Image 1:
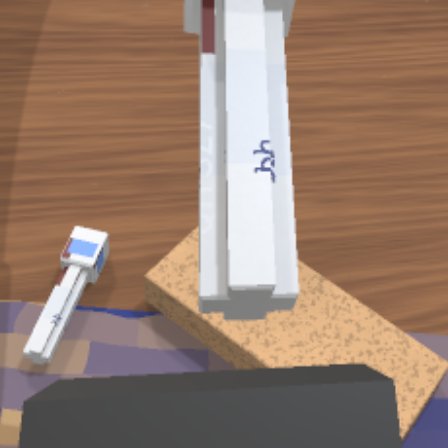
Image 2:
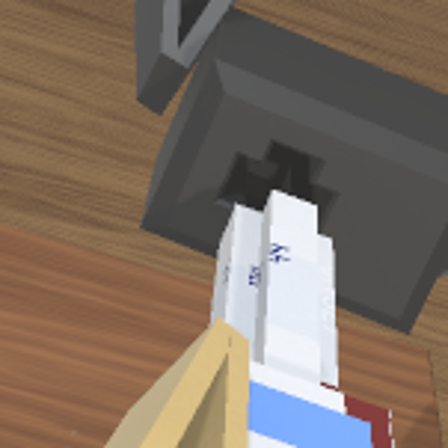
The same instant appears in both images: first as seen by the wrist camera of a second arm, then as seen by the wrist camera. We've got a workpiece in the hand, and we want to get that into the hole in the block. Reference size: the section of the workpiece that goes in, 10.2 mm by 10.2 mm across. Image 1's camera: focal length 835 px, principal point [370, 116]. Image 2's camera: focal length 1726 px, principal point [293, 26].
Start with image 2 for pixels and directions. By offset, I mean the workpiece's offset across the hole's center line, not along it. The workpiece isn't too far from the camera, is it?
Yes, it is.
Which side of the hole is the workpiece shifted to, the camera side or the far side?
The far side, 1 mm.
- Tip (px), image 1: [248, 305]
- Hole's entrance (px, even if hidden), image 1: [255, 392]
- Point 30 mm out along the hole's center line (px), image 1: [247, 133]
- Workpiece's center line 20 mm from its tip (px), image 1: [244, 142]
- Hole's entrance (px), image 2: [276, 197]
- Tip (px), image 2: [275, 240]
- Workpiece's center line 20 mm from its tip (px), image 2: [272, 330]
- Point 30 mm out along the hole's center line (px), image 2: [271, 325]
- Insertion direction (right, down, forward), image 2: [0.01, -0.28, 0.96]
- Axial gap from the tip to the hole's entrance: 9 mm
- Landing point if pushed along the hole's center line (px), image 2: [277, 205]
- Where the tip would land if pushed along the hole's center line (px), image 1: [250, 394]
